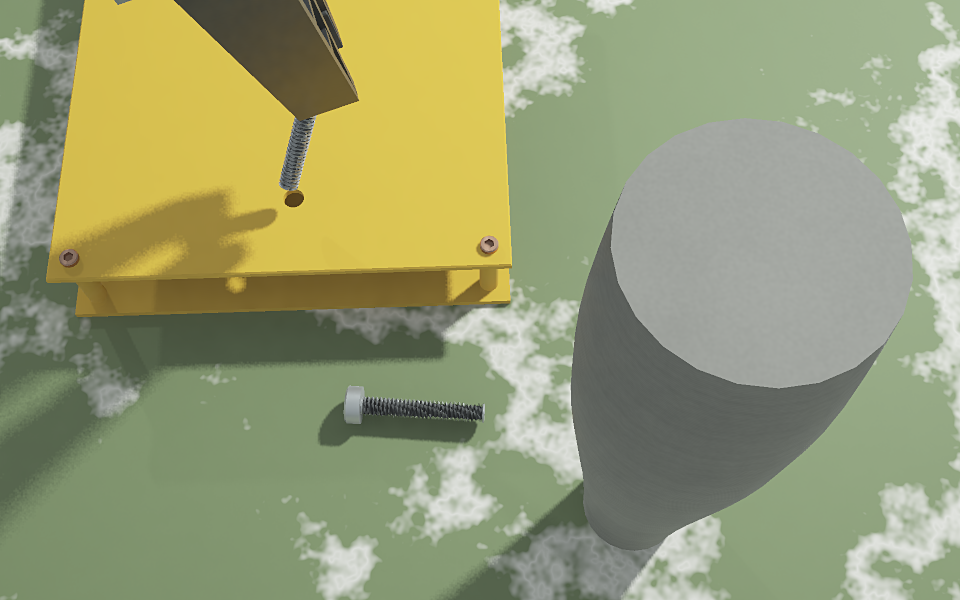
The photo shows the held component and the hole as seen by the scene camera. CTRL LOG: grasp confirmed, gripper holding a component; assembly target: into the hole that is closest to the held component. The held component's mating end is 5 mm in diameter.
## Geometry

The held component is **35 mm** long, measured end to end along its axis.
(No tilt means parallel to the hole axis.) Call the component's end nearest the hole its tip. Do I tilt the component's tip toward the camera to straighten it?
No.
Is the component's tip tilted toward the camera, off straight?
Yes.
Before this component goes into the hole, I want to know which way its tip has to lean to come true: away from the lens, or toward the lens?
Away from the lens
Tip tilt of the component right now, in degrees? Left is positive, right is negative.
+26°
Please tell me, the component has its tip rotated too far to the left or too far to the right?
Too far to the left.
